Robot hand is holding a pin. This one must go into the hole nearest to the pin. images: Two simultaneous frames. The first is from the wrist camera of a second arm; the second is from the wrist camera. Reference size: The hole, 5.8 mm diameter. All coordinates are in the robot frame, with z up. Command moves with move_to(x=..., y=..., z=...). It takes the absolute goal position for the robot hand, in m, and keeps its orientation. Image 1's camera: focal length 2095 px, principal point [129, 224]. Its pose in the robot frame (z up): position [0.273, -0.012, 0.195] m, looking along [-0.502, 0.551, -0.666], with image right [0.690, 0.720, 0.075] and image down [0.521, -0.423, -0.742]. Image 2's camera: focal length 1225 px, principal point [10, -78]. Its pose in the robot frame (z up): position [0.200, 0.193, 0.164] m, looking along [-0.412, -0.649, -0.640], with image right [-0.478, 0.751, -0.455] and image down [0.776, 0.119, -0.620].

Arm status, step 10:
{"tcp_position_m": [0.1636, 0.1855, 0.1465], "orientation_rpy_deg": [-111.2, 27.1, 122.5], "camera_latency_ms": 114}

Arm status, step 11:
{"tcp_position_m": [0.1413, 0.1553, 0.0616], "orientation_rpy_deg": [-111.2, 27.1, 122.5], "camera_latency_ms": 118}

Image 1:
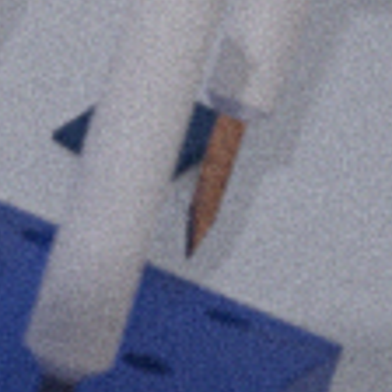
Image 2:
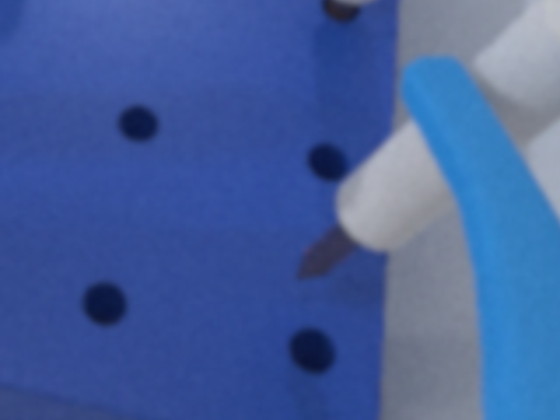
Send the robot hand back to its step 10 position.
move_to(x=0.1636, y=0.1855, z=0.1465)

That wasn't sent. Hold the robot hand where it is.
move_to(x=0.1413, y=0.1553, z=0.0616)
